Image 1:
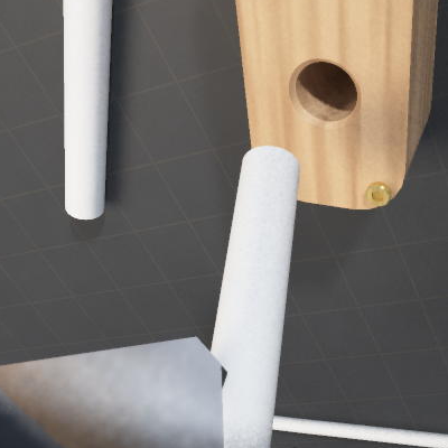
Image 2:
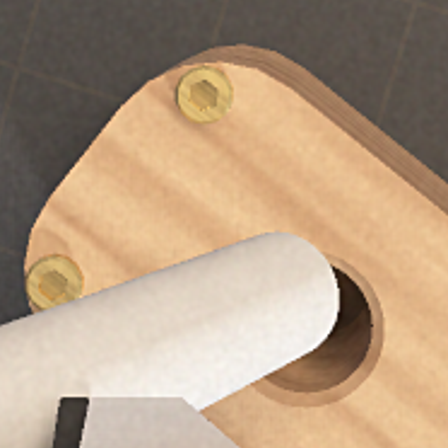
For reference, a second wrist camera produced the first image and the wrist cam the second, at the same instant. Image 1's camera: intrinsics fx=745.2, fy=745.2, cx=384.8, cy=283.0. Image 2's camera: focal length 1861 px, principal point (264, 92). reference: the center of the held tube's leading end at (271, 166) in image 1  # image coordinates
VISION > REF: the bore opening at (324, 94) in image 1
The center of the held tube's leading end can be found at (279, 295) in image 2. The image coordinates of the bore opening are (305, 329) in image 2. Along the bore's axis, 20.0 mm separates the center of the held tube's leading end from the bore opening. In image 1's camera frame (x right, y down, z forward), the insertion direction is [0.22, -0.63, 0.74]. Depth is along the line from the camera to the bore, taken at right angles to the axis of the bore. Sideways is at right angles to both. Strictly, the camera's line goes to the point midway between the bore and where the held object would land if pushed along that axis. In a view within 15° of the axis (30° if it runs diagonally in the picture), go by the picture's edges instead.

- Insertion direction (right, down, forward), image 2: [0.06, -0.08, 1.00]
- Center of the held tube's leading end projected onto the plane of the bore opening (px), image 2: (290, 255)
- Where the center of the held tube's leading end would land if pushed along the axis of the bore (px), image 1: (304, 116)
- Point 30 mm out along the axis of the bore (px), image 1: (274, 172)

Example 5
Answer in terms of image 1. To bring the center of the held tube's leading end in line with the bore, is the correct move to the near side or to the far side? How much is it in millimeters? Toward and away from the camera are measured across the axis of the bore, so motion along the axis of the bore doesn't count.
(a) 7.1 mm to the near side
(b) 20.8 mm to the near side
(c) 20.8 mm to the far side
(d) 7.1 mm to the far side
a

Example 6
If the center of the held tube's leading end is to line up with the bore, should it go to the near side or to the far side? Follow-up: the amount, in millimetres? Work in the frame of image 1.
Near side, 7.1 mm

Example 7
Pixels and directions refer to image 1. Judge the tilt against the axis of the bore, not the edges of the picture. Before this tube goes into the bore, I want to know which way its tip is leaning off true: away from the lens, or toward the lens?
Toward the lens

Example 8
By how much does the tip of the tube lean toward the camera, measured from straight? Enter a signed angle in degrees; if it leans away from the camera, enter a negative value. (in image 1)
7°
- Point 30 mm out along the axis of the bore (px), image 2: (290, 406)
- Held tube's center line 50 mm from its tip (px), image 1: (237, 414)
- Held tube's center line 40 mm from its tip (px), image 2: (42, 399)

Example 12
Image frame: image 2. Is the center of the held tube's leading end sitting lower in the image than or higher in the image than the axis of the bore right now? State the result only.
Higher

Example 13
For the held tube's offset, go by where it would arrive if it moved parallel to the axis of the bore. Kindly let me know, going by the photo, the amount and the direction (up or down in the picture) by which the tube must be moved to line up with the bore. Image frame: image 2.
Down, 7.0 mm
